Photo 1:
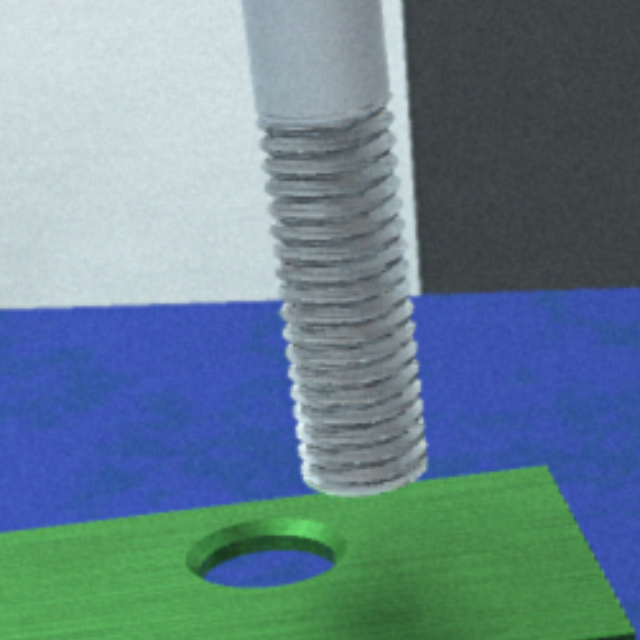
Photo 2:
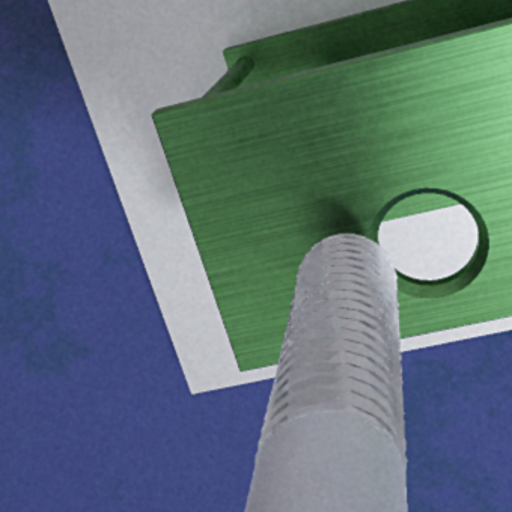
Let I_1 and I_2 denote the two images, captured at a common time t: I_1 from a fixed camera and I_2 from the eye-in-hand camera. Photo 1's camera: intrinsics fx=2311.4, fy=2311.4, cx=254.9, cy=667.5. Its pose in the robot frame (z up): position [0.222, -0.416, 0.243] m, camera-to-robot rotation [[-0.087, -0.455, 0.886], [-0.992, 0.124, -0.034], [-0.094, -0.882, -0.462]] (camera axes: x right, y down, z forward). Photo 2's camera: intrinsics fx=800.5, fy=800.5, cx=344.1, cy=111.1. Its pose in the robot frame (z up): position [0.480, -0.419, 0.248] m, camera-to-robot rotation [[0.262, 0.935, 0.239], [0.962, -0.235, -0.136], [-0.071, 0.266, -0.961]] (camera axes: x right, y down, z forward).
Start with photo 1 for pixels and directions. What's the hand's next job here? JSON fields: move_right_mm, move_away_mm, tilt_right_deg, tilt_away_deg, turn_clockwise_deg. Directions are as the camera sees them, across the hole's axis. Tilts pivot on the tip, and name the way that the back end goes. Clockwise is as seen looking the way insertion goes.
{"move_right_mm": -16.4, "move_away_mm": 1.2, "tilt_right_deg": 2, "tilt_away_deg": 1, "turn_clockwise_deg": 0}
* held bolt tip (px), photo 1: (365, 471)
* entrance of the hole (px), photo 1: (266, 552)
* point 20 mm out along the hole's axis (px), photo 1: (254, 433)
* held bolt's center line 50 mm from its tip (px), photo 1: (329, 154)
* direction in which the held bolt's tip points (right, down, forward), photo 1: [0.13, 0.87, 0.48]
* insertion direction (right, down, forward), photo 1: [0.09, 0.88, 0.46]
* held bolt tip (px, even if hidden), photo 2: (347, 277)
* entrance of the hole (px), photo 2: (428, 244)
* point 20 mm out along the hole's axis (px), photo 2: (431, 289)
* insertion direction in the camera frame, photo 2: [0.07, -0.27, 0.96]
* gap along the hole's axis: 13 mm
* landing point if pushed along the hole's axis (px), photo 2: (351, 250)
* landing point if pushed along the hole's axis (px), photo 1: (371, 545)
